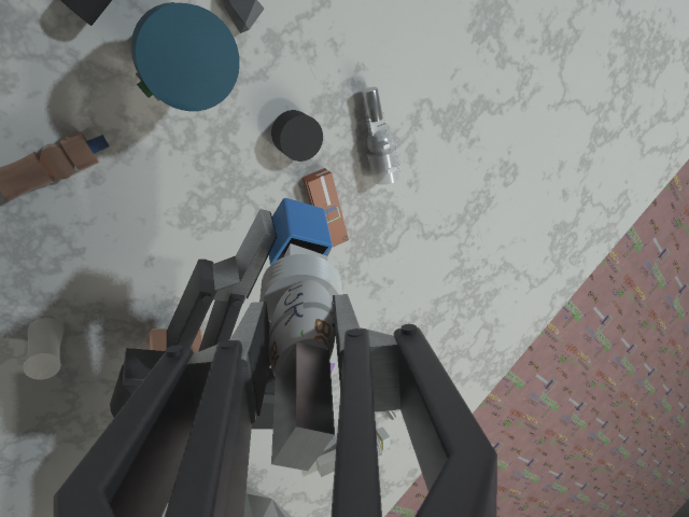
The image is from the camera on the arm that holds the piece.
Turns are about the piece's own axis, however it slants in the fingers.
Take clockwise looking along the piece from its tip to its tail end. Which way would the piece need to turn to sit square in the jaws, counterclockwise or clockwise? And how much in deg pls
clockwise, 28 deg
